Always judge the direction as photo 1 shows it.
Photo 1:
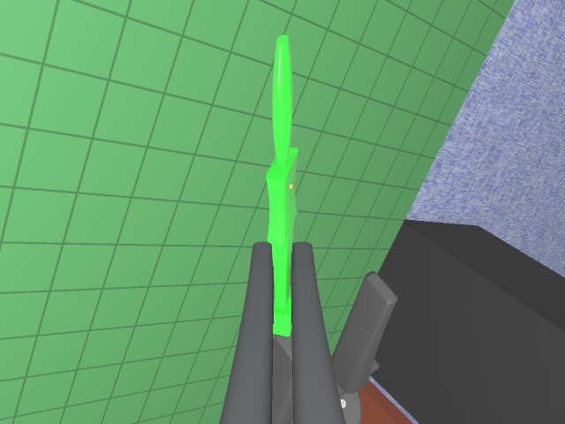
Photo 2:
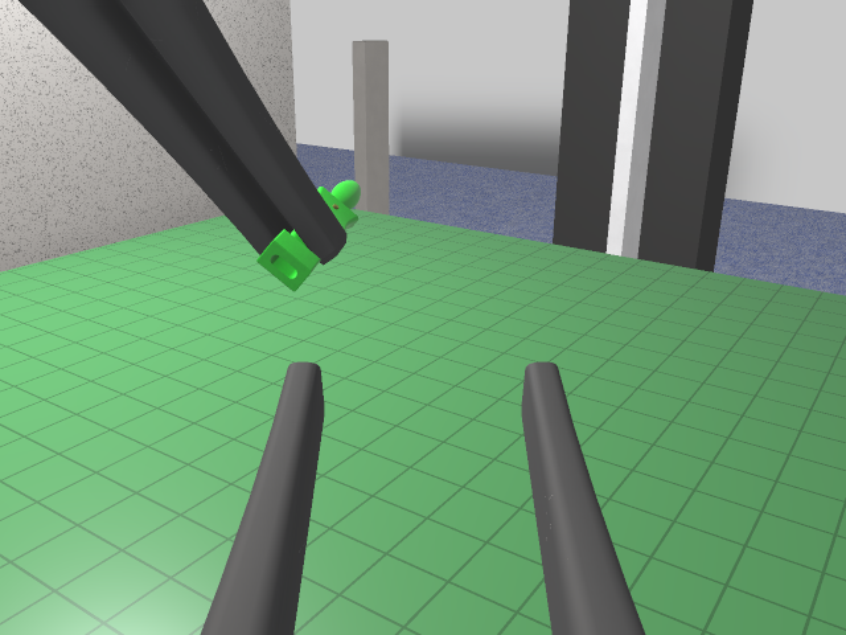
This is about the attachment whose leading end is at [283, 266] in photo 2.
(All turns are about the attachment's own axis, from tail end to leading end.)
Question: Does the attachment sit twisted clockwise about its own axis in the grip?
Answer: Yes
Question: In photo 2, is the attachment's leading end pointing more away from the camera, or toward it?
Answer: Toward
